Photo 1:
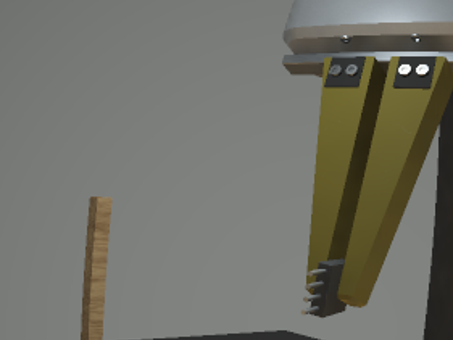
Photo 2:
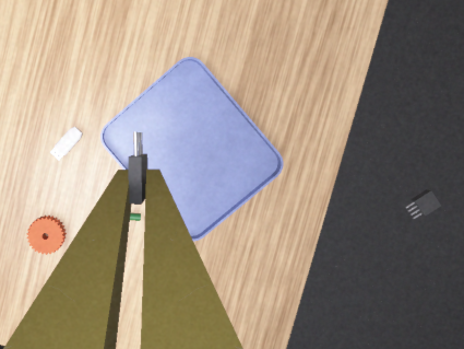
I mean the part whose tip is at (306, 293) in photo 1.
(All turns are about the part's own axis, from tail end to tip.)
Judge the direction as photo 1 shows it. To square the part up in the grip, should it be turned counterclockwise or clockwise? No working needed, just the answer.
counterclockwise
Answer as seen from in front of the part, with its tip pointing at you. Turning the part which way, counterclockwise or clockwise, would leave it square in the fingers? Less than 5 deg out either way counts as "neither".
counterclockwise
